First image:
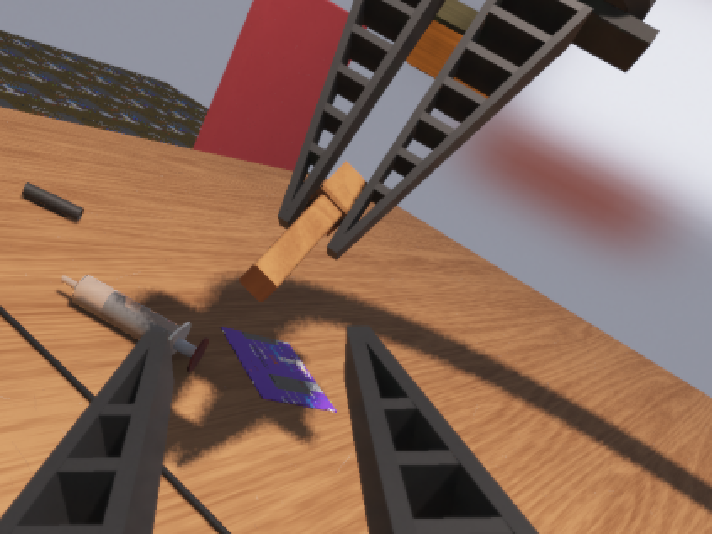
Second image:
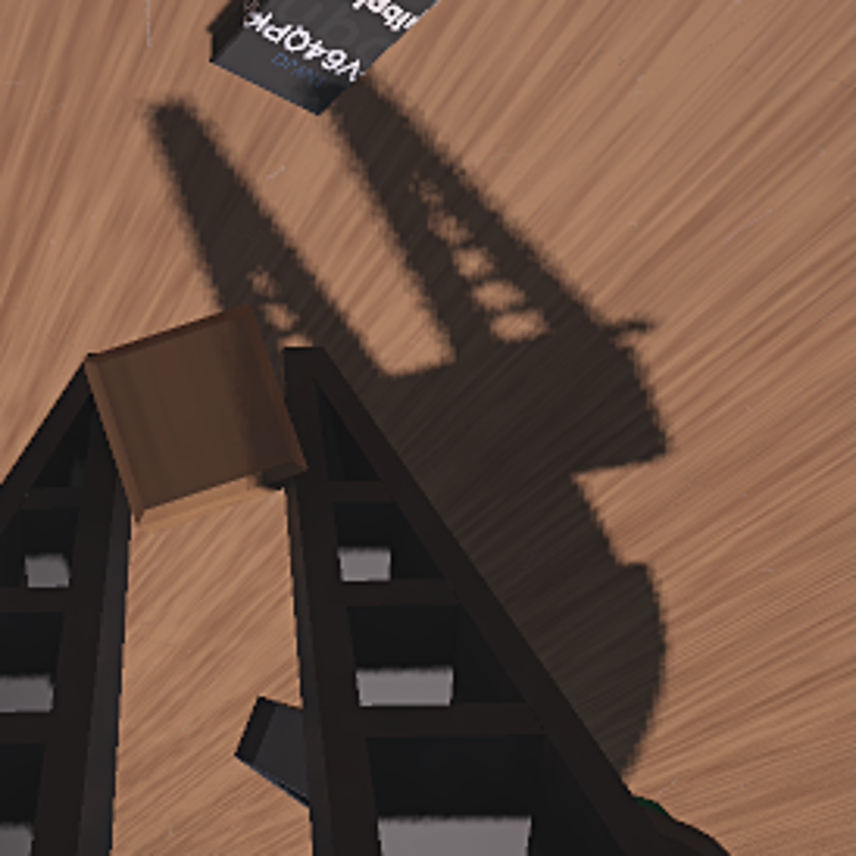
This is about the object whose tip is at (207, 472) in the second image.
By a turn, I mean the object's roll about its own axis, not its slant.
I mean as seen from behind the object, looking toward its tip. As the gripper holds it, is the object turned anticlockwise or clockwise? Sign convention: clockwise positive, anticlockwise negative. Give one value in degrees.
-17
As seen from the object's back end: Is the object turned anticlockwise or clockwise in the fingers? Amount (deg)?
Anticlockwise, 17 degrees
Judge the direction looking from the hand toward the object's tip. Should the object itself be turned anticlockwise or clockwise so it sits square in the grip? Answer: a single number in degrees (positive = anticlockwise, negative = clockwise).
-17
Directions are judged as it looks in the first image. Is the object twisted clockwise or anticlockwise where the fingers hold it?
Clockwise
